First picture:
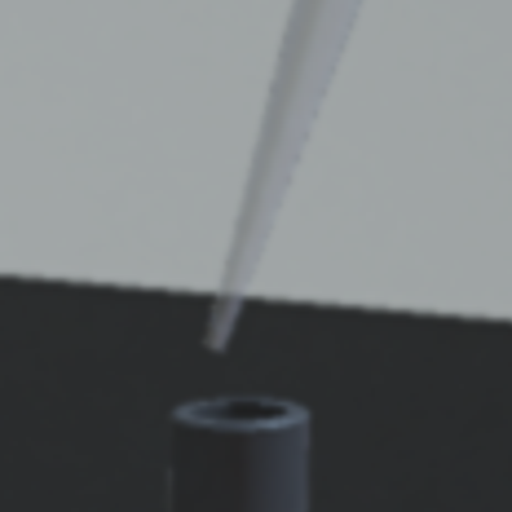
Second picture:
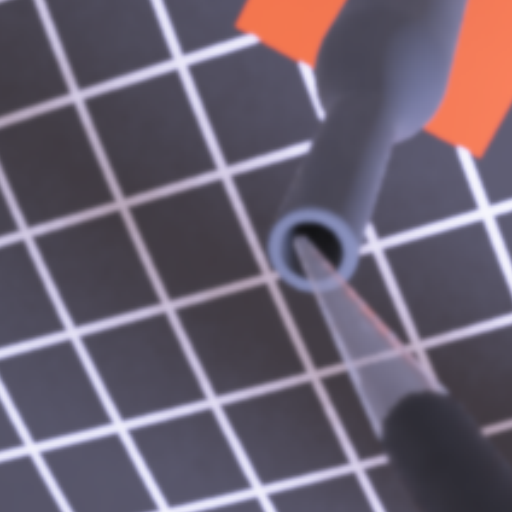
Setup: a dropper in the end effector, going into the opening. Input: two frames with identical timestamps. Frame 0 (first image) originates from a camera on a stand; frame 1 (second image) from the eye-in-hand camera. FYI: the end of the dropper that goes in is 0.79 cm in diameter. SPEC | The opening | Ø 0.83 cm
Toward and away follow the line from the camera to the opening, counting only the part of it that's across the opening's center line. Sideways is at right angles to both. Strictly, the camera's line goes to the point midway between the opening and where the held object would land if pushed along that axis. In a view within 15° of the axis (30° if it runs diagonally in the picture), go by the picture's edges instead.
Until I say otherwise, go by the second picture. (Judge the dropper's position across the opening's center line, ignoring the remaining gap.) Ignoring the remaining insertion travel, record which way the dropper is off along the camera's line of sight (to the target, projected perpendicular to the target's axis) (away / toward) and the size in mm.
Toward, 3.1 mm

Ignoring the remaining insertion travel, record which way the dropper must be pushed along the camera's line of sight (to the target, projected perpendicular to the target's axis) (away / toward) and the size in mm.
Away, 3.1 mm

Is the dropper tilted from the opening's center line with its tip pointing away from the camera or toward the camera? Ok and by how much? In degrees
away, 11°

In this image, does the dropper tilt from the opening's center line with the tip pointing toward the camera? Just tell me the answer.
no

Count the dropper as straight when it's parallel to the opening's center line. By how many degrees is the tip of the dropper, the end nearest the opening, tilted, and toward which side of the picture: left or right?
19° to the left
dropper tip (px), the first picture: [213, 348]
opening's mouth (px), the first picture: [239, 411]
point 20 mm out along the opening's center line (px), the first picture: [245, 183]
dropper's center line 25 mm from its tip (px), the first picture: [303, 72]
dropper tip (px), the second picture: [300, 242]
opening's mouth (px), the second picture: [311, 251]
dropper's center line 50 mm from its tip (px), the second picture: [425, 433]
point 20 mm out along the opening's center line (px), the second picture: [285, 322]
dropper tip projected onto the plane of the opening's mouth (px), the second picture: [307, 225]
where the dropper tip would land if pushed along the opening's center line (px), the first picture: [211, 406]
